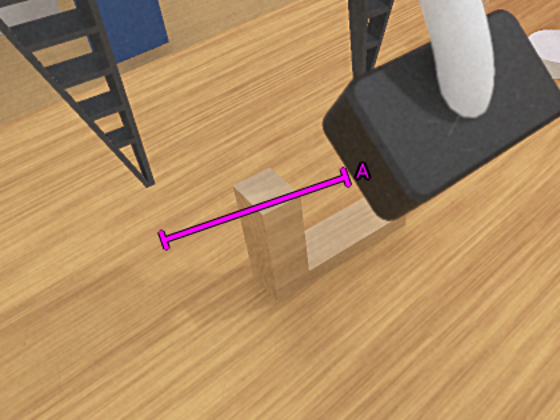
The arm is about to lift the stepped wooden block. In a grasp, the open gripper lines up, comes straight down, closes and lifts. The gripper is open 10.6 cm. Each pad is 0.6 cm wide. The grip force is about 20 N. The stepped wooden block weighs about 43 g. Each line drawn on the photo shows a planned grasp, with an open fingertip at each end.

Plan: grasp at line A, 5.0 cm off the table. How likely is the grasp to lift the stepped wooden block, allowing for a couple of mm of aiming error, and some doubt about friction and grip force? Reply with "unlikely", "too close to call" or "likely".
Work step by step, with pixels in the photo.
Open fingertips: [163, 240] and [345, 177]
Way in: clear.
The fingers overlap it by 2.3 cm from their tips.
Width at the pads: 2.2 cm
Once gripped, the pads press on it about 5° from head-on.
Weight: about 43 g
Center of mass: [301, 236], 2.1 cm horizontally from the middle of where it's gripped
The pads can hold that.
Answer: likely
